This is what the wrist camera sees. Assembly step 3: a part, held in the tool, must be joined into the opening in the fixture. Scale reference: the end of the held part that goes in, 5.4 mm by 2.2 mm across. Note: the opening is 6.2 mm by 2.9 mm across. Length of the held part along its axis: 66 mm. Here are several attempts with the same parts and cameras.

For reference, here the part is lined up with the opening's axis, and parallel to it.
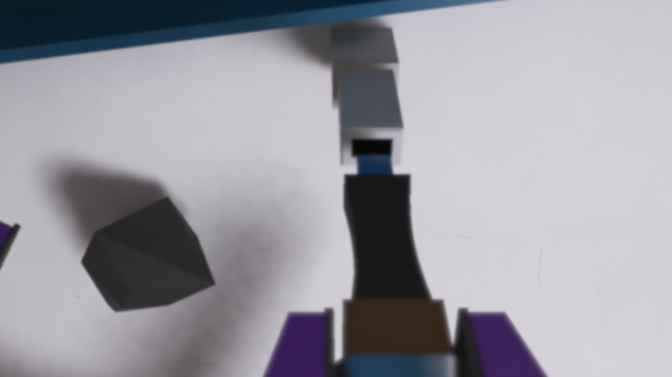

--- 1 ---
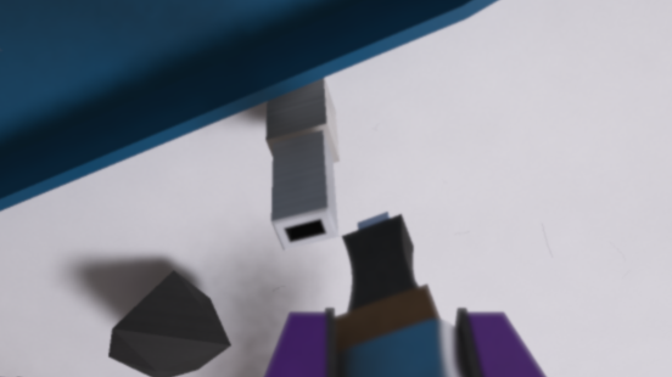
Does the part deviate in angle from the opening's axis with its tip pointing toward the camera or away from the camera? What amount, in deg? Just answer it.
away, 21°
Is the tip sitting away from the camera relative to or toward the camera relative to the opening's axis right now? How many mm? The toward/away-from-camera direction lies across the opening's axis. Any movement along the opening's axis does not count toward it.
toward, 3.1 mm

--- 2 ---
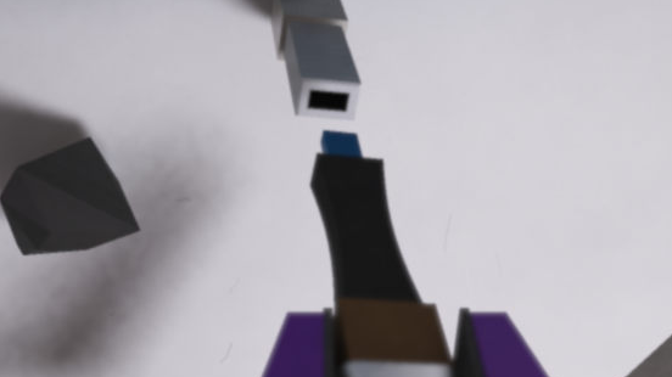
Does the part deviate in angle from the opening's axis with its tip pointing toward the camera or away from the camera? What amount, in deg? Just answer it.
toward, 3°
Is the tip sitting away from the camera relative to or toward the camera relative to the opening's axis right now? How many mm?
away, 0.3 mm

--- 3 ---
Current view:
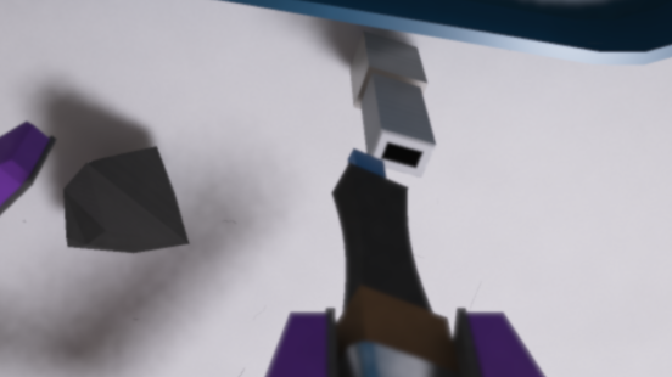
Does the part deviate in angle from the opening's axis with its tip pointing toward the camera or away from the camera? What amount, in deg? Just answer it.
0°
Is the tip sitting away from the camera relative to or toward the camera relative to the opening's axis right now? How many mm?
toward, 6.2 mm

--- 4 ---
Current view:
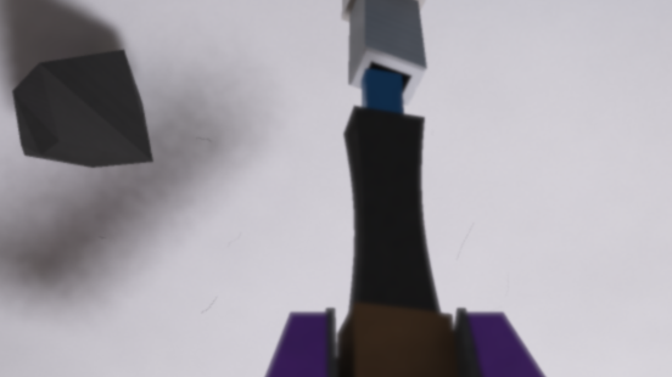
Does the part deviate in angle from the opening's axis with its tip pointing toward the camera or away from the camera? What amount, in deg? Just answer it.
toward, 16°
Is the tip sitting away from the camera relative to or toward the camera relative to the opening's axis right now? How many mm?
toward, 3.6 mm

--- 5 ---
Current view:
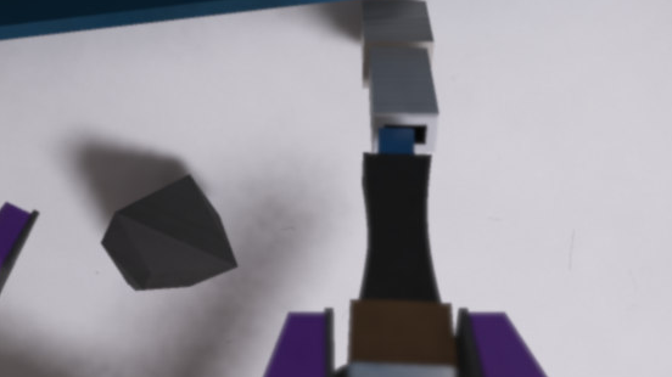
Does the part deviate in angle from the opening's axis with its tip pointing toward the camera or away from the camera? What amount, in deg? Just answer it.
toward, 3°
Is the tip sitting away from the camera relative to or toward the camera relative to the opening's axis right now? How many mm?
toward, 0.7 mm

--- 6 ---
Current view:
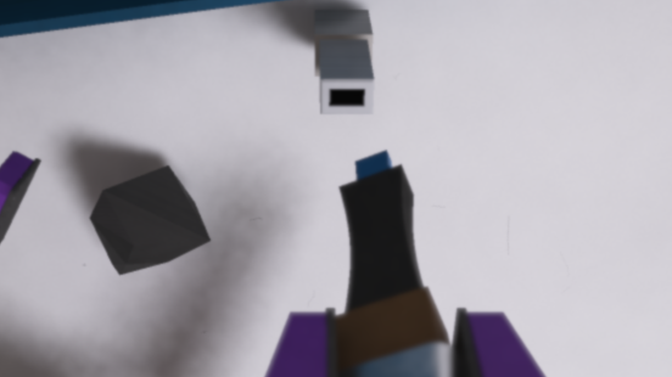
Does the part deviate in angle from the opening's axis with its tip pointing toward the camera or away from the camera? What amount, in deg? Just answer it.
toward, 3°

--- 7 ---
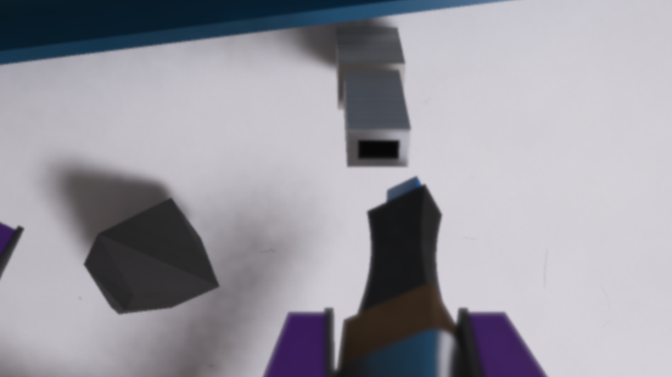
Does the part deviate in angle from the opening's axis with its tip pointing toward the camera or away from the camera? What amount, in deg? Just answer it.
away, 7°
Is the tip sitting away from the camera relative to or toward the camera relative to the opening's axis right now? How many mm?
away, 5.9 mm
